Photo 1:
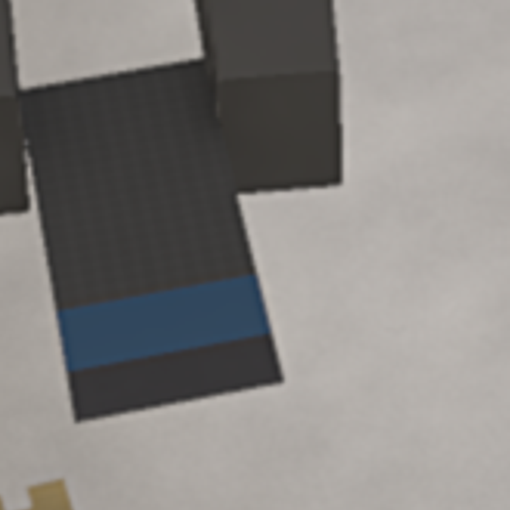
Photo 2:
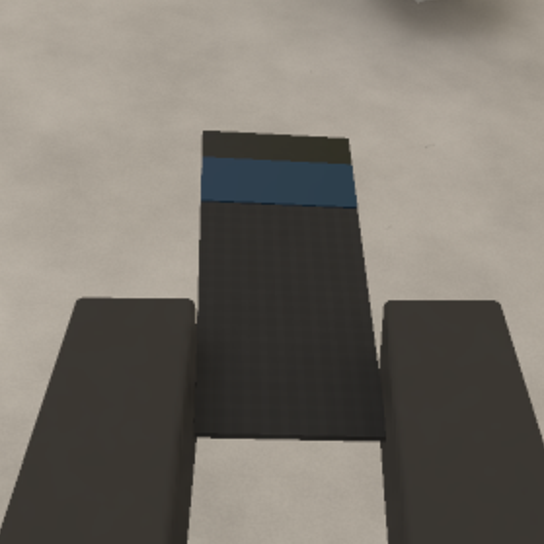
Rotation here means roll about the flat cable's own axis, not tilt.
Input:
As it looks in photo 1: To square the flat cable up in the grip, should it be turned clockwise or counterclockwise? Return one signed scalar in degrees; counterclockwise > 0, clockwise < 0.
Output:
-5
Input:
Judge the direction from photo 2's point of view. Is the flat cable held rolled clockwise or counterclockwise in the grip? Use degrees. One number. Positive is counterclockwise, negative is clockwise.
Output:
-5
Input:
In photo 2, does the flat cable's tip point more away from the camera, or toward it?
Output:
Away
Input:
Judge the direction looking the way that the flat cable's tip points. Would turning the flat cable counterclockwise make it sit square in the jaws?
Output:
Yes
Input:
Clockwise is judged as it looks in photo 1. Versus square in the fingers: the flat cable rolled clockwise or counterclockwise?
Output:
Counterclockwise
